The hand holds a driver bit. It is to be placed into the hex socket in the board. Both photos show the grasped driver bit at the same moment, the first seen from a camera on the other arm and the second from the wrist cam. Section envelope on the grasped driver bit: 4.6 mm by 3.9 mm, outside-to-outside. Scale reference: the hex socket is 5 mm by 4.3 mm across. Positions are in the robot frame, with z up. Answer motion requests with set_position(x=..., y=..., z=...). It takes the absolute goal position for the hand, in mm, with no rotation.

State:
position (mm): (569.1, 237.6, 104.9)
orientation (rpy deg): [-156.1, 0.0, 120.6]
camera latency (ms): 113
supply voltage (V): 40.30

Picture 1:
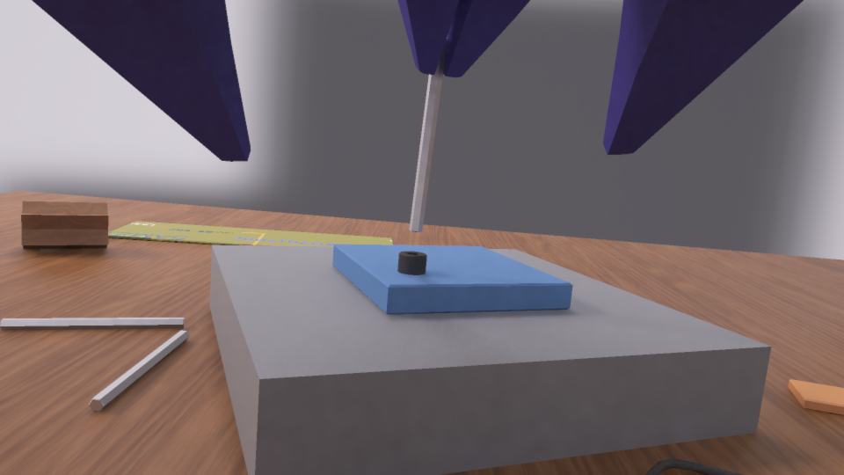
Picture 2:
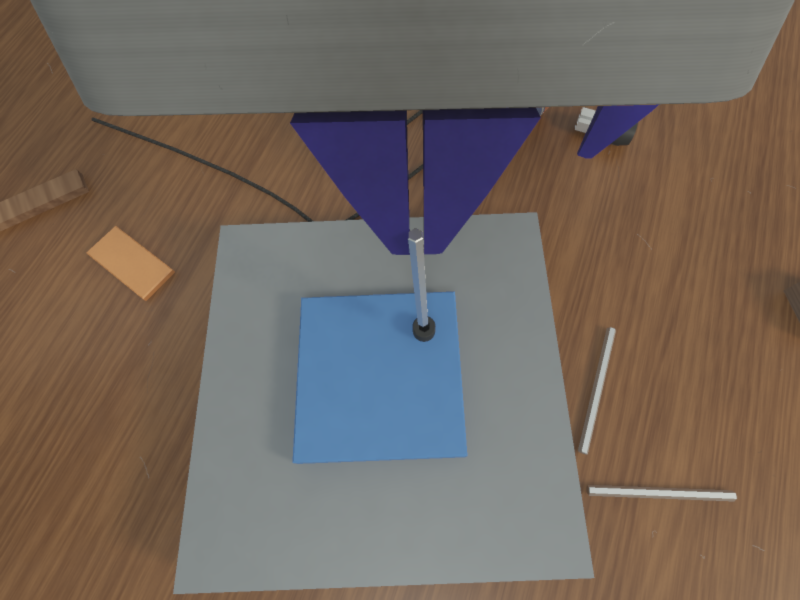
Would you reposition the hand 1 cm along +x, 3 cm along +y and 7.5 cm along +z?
set_position(x=579.1, y=267.6, z=179.9)
